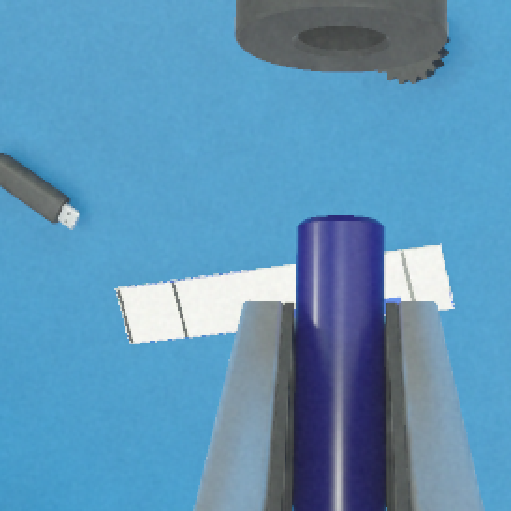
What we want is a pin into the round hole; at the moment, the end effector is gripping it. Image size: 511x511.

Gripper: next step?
It's lined up and straight, so guide it straight in.
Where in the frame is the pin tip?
[340, 221]
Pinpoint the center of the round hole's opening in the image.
[341, 42]
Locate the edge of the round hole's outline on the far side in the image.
[341, 55]
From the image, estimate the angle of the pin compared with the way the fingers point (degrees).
46.6
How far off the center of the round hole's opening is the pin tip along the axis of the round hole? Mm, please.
21.9 mm
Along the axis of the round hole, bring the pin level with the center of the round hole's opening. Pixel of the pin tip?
[341, 42]
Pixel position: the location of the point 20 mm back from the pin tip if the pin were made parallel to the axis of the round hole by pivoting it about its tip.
[339, 398]
